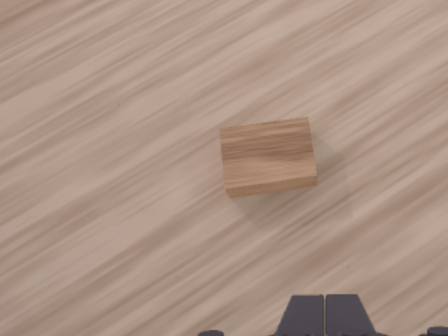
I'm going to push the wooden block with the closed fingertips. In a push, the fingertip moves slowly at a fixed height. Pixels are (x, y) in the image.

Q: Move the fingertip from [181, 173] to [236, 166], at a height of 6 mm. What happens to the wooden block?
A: It slides along with almost no turn.
